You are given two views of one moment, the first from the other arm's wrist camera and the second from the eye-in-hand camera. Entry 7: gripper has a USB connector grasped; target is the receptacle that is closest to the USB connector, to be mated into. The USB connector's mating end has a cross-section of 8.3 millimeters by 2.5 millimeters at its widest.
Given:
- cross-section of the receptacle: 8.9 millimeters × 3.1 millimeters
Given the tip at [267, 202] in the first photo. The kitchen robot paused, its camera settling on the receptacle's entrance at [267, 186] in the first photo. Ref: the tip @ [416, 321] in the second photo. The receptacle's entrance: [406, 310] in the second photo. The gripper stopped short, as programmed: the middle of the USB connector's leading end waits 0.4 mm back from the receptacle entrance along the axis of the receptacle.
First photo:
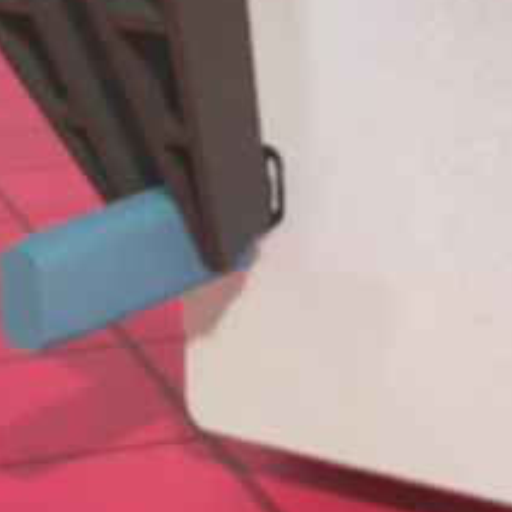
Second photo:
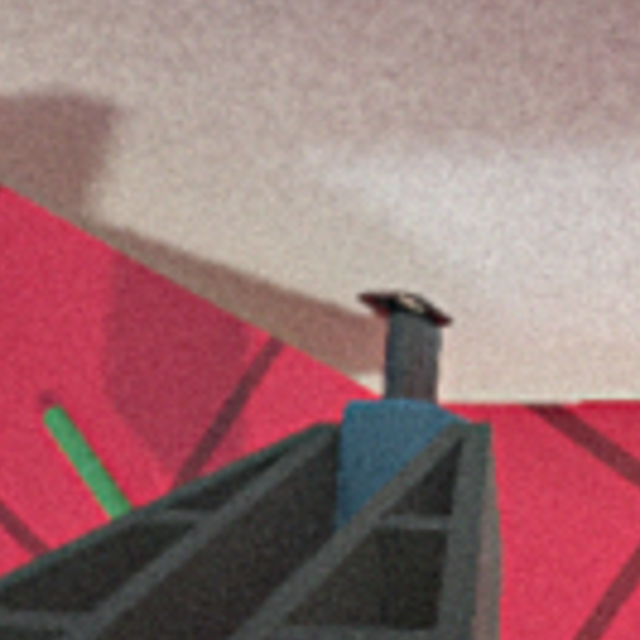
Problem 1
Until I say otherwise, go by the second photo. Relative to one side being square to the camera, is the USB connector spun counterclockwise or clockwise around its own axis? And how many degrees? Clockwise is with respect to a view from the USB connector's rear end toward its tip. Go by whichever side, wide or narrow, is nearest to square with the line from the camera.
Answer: Counterclockwise, 20°
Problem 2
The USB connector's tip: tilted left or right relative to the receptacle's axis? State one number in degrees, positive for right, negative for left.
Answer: 0
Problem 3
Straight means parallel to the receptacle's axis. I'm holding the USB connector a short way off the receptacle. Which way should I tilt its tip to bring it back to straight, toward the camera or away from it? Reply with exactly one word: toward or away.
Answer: away
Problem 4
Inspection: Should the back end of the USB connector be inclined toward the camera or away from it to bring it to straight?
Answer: The back end should be inclined 3° toward the camera.
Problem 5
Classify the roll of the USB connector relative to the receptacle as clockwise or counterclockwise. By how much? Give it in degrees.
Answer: Clockwise, 2°
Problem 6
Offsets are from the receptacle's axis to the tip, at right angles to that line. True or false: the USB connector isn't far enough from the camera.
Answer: False
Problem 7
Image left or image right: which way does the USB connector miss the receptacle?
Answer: Image right
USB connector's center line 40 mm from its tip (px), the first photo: [45, 289]
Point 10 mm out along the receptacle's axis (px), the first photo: [218, 201]
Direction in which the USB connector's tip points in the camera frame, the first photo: [0.61, -0.19, 0.77]
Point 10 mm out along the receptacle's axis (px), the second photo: [396, 438]
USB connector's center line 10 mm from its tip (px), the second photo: [406, 449]
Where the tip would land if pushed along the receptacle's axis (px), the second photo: [416, 316]
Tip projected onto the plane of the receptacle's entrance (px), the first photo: [268, 201]
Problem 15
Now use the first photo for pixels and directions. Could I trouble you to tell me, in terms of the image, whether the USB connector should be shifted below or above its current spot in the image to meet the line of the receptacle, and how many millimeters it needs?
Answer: Above, 1.9 mm
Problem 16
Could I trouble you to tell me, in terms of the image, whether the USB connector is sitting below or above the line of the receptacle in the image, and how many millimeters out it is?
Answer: Below, 1.9 mm
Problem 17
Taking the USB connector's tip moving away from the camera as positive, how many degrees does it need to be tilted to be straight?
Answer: 2°
